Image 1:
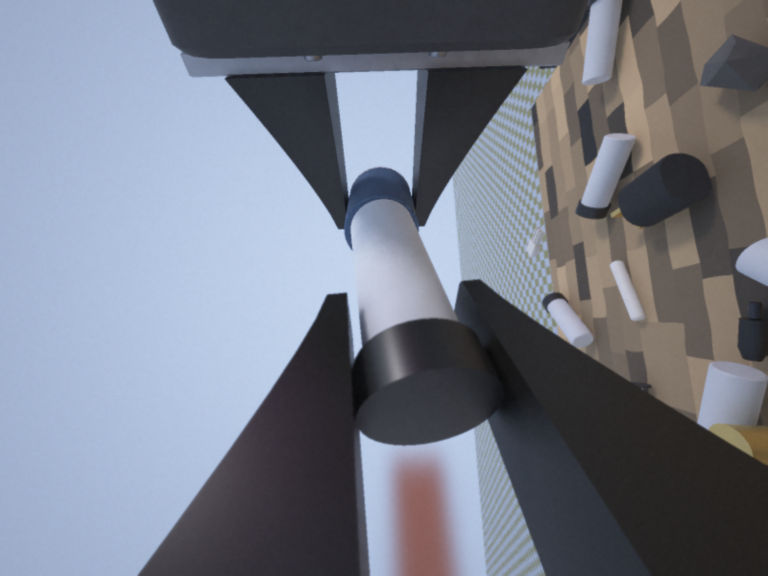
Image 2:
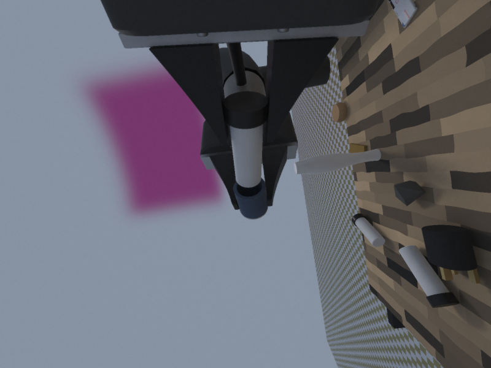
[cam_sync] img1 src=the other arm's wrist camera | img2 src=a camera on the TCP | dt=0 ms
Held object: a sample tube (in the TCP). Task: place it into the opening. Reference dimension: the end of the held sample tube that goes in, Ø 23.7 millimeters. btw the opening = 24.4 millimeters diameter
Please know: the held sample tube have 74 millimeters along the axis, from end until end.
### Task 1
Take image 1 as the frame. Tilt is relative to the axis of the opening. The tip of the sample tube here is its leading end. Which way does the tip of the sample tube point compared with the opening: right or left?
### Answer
Left

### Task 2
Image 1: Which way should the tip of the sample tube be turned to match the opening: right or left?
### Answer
Right

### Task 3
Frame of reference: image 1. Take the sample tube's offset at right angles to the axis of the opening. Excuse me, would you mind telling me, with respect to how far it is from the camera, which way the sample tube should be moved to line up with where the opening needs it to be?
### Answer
Farther from the camera

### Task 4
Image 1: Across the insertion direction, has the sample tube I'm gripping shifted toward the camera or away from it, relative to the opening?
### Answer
It has shifted toward the camera.

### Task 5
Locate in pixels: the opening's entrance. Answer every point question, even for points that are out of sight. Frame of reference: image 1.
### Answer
(381, 232)

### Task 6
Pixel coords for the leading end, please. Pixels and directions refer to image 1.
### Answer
(381, 227)

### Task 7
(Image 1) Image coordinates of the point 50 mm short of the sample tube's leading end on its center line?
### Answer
(407, 322)

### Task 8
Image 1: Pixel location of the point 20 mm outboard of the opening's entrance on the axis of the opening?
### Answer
(382, 260)

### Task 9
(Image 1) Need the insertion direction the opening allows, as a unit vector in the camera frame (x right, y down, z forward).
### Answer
[-0.02, -0.64, 0.77]

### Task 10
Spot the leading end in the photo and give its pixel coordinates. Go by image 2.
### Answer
(248, 178)

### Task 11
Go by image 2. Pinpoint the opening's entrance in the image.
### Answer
(249, 186)

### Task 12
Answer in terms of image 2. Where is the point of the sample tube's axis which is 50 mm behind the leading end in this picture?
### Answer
(246, 132)

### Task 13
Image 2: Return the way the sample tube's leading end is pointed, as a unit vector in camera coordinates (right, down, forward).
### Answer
[0.04, 0.65, 0.76]

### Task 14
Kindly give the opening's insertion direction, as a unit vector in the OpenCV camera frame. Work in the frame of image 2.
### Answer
[0.15, 0.64, 0.75]

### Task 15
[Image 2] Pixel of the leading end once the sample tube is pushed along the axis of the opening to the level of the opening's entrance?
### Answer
(249, 182)

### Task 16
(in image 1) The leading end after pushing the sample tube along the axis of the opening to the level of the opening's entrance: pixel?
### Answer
(381, 221)
